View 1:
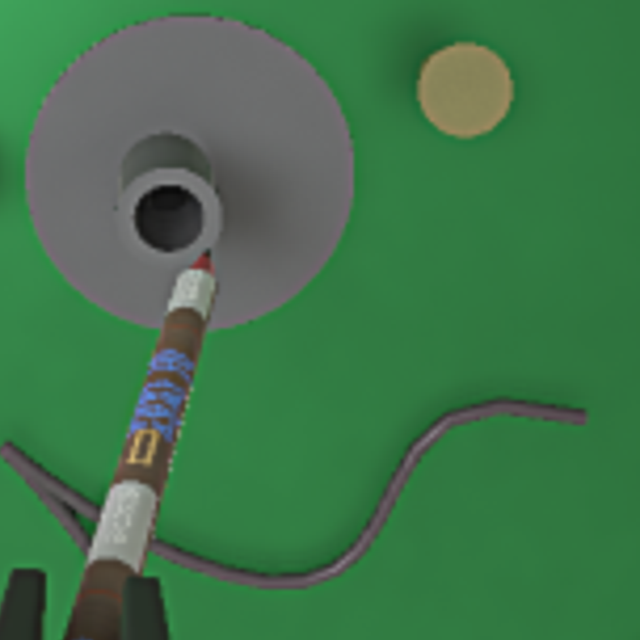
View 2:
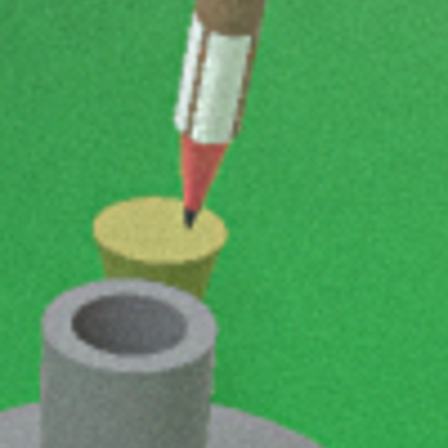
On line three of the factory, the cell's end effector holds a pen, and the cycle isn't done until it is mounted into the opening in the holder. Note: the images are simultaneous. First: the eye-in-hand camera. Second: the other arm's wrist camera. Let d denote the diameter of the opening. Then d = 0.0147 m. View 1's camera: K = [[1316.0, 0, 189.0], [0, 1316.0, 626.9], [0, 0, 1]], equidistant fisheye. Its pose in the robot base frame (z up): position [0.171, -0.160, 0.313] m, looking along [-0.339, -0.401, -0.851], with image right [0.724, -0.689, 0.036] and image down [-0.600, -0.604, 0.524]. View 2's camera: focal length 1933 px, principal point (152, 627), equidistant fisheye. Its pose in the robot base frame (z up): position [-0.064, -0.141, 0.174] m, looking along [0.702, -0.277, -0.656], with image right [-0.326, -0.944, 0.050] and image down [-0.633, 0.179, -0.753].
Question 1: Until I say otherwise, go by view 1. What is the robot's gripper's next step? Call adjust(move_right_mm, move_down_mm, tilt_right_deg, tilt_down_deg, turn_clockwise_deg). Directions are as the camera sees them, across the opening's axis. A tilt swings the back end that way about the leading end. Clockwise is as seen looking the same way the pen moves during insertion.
adjust(-7.5, -4.0, 10, -9, 0)
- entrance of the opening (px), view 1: (169, 218)
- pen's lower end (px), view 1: (207, 250)
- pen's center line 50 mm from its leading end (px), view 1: (171, 372)
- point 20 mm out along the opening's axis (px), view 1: (171, 242)
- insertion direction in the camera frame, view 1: [-0.04, -0.52, 0.85]
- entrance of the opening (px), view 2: (129, 324)
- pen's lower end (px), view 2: (188, 229)
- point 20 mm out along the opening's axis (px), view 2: (136, 183)
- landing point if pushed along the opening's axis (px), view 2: (182, 305)
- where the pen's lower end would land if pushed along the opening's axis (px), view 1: (205, 236)
